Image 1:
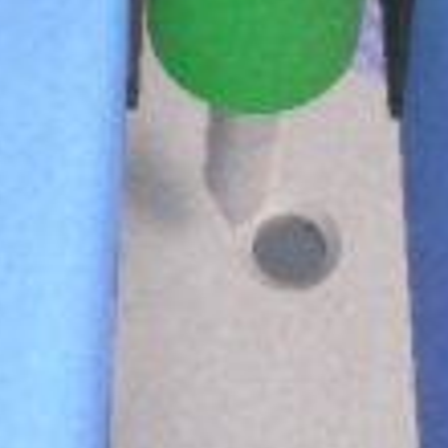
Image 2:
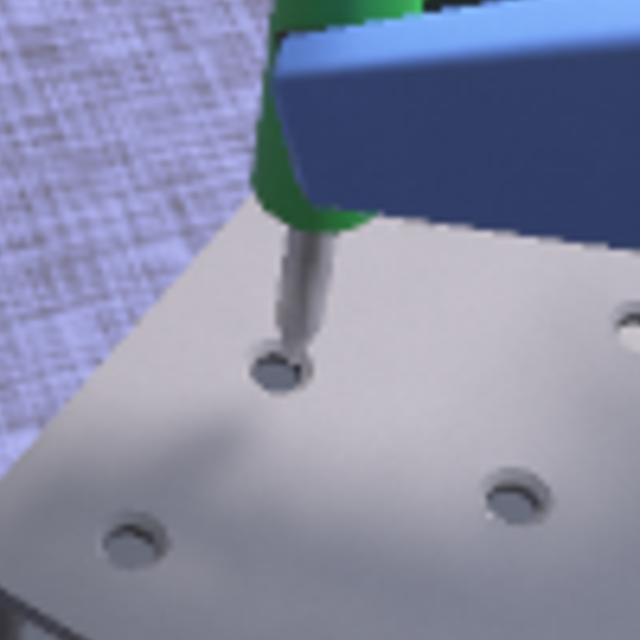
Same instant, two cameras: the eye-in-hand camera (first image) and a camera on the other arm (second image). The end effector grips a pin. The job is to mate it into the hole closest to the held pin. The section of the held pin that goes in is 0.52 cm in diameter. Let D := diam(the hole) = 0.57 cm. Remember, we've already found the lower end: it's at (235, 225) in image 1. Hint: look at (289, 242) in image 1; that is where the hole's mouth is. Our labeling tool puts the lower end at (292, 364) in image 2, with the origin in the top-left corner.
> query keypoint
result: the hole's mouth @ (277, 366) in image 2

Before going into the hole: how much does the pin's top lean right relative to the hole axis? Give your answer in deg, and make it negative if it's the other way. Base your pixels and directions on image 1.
0

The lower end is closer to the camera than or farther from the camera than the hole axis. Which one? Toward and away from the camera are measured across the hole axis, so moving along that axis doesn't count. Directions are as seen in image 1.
closer

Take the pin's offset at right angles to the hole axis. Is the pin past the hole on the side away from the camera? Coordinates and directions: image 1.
No

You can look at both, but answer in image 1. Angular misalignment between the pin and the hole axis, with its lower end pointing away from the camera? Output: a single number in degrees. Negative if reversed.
-2
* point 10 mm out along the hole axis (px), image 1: (297, 185)
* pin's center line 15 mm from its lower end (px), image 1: (244, 126)
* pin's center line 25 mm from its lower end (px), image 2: (315, 209)
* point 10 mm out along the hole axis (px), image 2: (289, 309)
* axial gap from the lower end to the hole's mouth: 6.2 mm
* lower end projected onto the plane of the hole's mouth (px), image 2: (285, 399)
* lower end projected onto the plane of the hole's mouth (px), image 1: (232, 259)

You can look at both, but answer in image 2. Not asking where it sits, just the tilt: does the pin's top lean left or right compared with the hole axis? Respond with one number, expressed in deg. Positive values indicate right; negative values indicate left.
-2

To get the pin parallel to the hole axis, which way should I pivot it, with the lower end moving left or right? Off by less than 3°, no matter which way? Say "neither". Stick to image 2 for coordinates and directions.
neither

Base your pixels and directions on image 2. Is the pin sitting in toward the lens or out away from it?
in

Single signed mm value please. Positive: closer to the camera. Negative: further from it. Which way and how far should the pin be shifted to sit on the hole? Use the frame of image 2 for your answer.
-4.4
